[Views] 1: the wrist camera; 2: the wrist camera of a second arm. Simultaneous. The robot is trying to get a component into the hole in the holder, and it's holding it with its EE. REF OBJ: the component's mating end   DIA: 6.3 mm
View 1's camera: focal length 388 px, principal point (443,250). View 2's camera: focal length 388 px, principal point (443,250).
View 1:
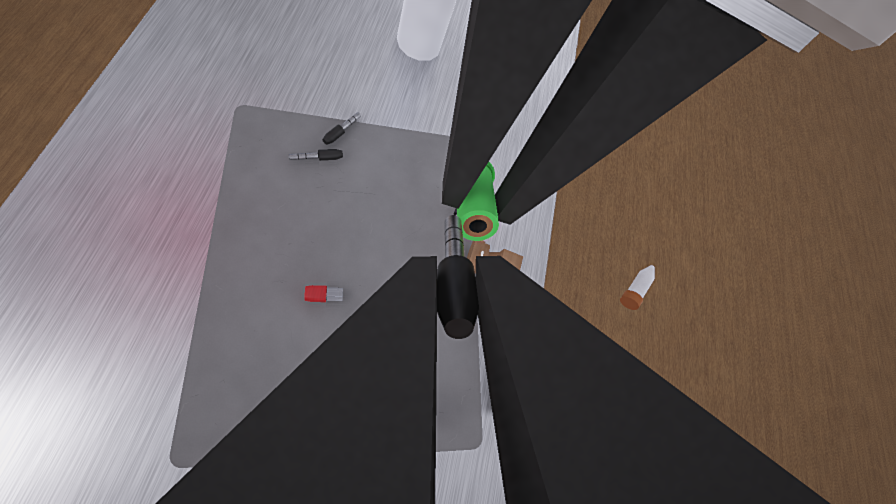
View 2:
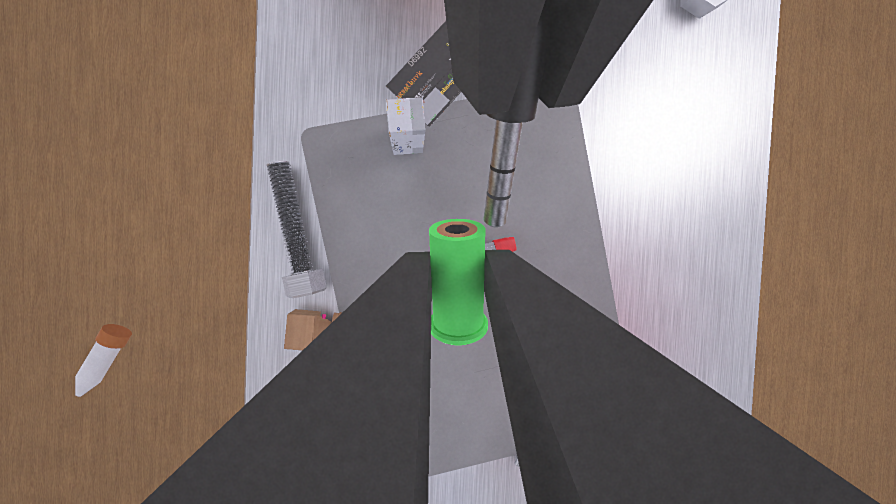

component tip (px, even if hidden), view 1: (452,221)
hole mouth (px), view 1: (478,226)
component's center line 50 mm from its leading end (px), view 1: (458,316)
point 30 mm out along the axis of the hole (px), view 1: (483,288)
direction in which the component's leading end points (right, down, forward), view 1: [-0.01, -0.56, 0.83]
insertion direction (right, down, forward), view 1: [0.00, -0.72, 0.69]
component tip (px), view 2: (494,222)
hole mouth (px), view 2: (457,229)
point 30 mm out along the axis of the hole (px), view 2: (455,116)
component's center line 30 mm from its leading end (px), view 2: (510,114)
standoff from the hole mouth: 1.5 mm
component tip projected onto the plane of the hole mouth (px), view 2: (494,227)
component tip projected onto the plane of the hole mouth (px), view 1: (452,218)
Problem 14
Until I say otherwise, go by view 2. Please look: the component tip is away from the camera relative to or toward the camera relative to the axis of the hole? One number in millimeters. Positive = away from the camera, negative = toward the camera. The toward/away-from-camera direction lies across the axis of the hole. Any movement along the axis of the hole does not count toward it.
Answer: 1.0
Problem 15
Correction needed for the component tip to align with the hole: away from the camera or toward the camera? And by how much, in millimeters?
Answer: toward, 1.0 mm
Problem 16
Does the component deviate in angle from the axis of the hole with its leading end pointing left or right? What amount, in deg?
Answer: left, 4.8°
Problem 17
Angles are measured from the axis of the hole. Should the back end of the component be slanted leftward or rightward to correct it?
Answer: It should be slanted leftward.
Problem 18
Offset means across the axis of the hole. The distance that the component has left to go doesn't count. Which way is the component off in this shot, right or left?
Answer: It's off to the right.
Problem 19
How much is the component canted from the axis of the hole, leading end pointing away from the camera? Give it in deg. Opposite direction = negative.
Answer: 10.9
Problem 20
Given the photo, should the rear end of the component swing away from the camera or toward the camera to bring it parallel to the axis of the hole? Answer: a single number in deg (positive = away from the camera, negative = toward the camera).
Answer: 10.9
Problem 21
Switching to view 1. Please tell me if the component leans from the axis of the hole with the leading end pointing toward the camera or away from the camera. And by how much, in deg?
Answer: away, 11.8°
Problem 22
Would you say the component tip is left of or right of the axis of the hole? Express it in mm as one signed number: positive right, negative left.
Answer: -9.3
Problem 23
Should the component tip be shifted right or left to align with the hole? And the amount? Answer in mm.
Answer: right, 9.3 mm
